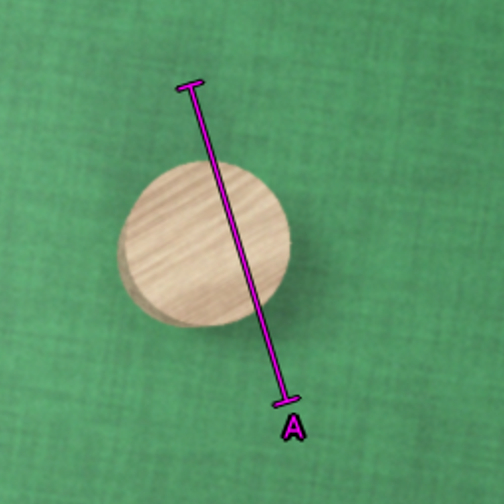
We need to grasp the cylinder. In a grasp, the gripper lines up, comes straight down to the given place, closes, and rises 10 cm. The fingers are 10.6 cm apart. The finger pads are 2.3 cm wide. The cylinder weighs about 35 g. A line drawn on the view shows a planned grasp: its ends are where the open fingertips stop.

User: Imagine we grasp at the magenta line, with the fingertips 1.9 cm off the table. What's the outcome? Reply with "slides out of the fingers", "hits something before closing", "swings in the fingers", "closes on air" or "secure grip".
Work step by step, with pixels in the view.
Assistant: Open fingertips: [190, 85] and [286, 401]
Way in: clear.
The fingers overlap it by 1.1 cm from their tips.
Width at the pads: 4.9 cm
Once gripped, the pads press on it head-on.
Weight: about 35 g
Center of mass: [198, 249], 1.2 cm horizontally from the middle of where it's gripped
The pads can hold that.
Answer: secure grip
